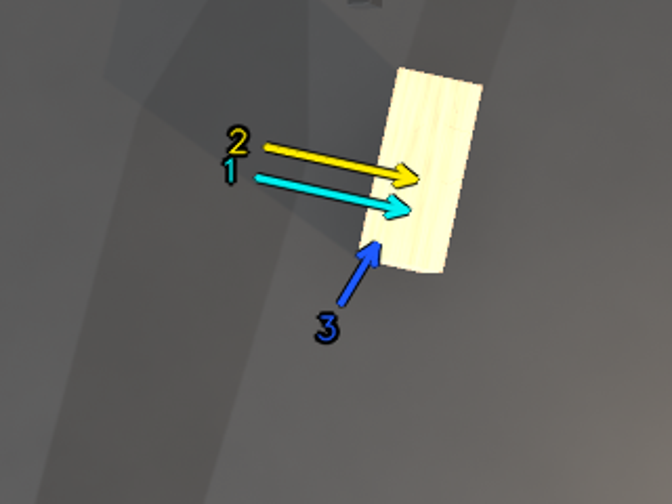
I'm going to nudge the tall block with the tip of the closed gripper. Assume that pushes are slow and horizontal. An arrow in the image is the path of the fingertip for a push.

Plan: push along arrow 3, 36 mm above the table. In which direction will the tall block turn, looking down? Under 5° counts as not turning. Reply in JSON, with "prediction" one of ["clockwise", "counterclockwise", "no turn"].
{"prediction": "no turn"}

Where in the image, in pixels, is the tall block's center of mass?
(412, 181)
